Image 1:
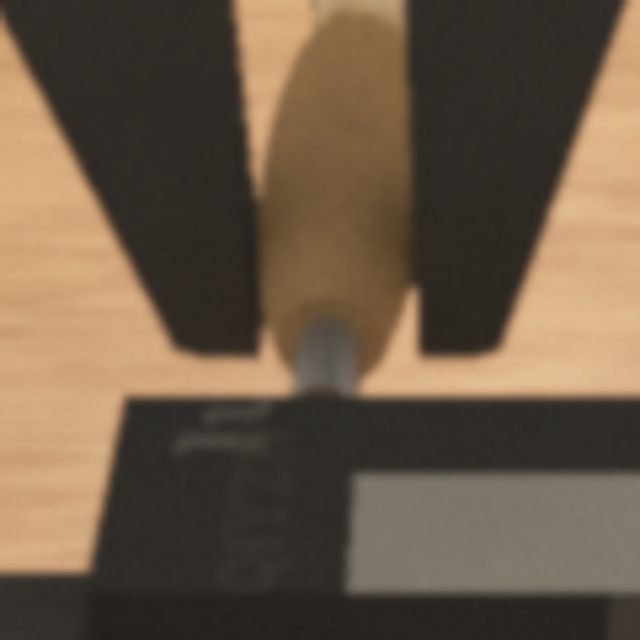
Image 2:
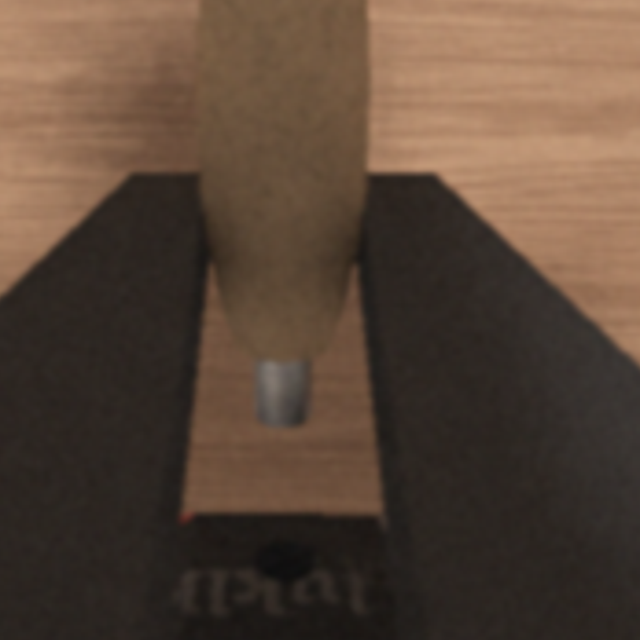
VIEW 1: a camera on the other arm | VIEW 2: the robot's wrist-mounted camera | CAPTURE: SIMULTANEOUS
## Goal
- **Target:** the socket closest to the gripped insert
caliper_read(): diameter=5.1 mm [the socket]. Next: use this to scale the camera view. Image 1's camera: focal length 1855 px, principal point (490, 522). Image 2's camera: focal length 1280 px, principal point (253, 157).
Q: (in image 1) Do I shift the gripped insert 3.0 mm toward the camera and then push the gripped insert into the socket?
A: Yes. It's already straight, so go ahead.
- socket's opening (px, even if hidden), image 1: (310, 509)
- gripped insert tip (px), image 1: (323, 412)
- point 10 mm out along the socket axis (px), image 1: (321, 395)
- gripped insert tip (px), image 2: (282, 412)
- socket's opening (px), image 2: (285, 560)
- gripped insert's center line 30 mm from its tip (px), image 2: (283, 42)
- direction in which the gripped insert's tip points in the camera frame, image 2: [0.01, 0.93, 0.37]
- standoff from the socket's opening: 11.8 mm
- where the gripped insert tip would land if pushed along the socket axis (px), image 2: (282, 536)
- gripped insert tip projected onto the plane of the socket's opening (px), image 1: (311, 545)
